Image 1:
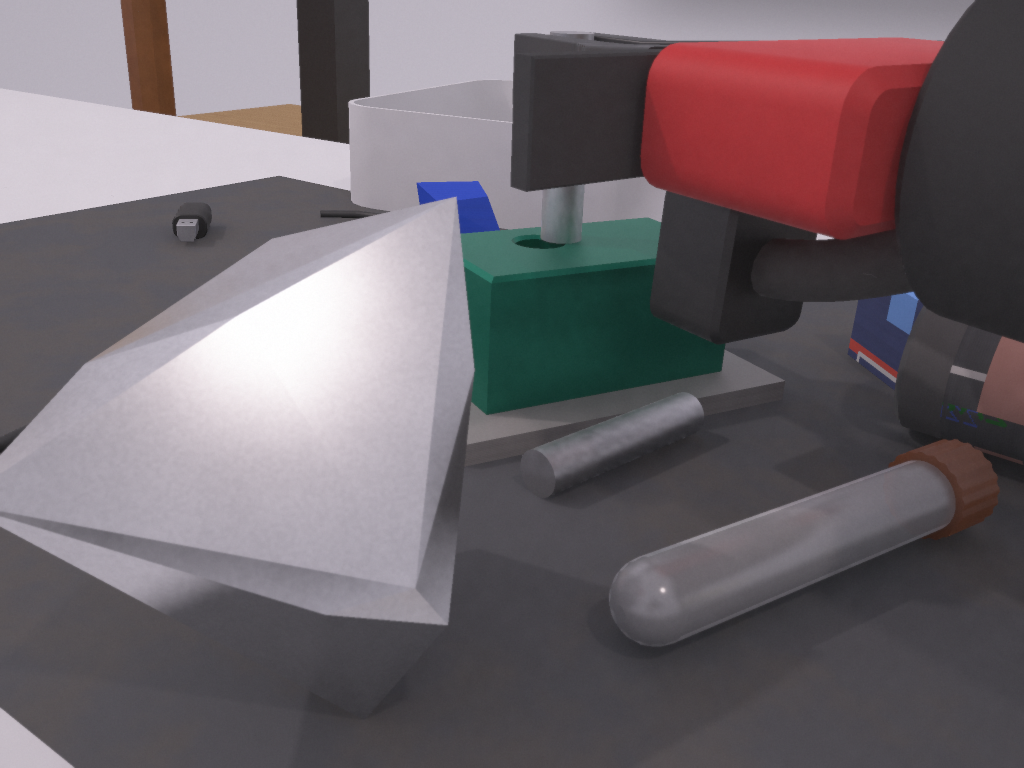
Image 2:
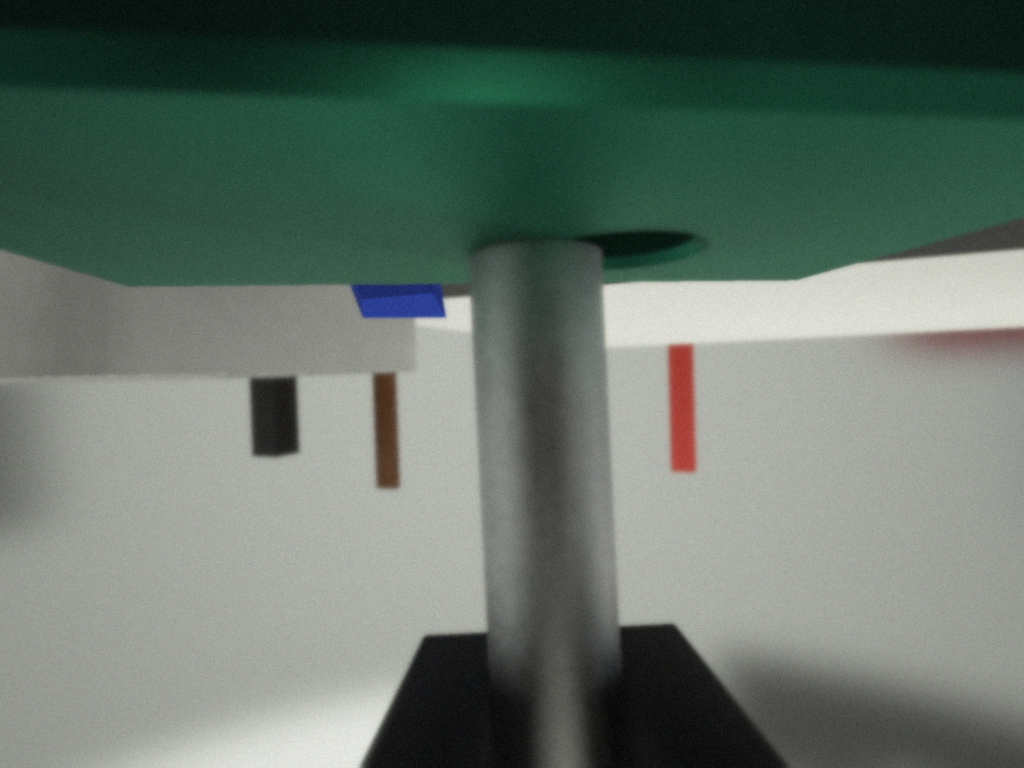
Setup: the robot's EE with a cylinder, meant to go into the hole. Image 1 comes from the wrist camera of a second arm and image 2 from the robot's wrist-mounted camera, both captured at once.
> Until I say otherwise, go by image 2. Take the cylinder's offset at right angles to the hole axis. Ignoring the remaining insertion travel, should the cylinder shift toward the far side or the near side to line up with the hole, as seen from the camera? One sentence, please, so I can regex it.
It should shift toward the far side.
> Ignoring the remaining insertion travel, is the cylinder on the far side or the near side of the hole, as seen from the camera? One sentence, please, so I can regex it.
It is on the near side.
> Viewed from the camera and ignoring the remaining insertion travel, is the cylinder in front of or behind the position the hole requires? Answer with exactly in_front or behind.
in_front
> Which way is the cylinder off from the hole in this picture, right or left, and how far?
Left, 8 mm
